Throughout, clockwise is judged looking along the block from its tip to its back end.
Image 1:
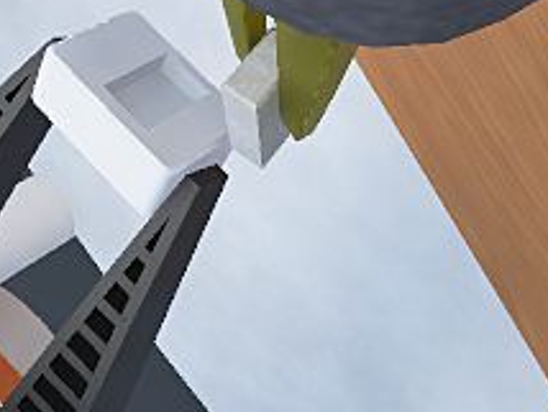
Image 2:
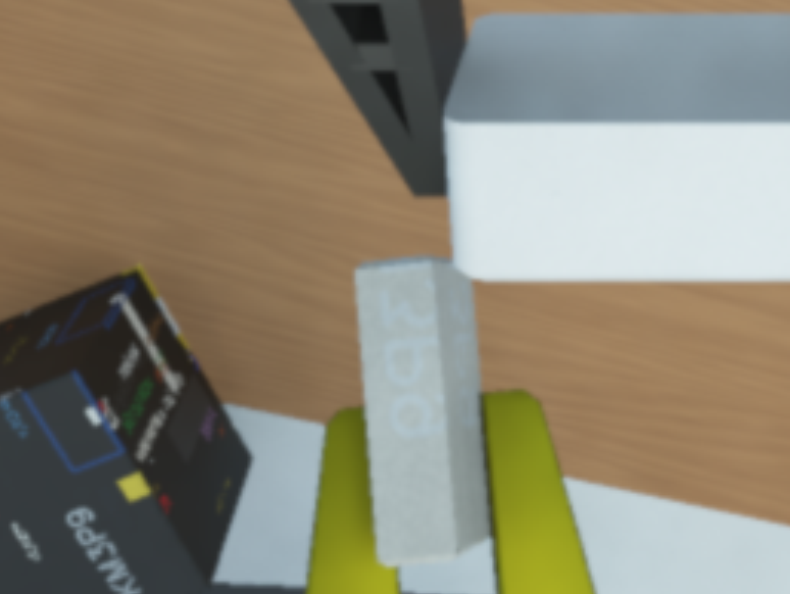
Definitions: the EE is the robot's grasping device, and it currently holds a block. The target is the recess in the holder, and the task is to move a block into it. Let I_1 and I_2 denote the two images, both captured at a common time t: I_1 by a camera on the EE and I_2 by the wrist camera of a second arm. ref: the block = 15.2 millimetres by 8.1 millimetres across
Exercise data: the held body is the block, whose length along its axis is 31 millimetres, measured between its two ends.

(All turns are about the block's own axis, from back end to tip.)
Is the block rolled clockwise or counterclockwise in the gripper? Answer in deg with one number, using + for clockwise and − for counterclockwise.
21
